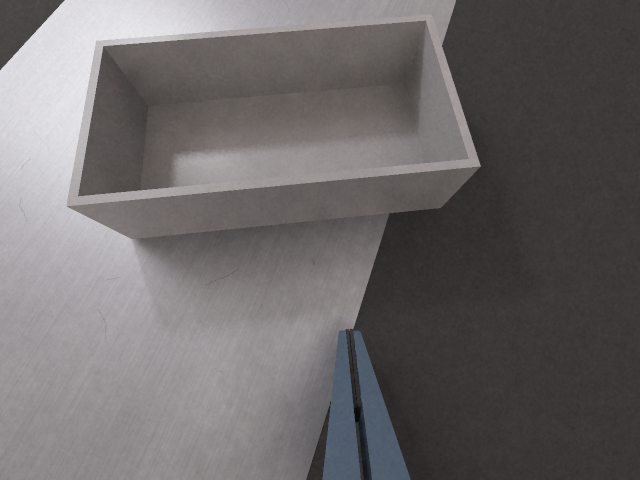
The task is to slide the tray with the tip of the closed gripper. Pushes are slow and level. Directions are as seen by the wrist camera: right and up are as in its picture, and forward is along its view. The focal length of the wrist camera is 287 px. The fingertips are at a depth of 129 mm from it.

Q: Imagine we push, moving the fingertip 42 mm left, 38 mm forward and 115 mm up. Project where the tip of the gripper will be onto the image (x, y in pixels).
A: (269, 116)

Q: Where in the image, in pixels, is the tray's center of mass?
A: (280, 136)

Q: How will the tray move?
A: It slides along with almost no turn.

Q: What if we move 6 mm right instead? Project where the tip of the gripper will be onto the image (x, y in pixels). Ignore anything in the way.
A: (360, 337)
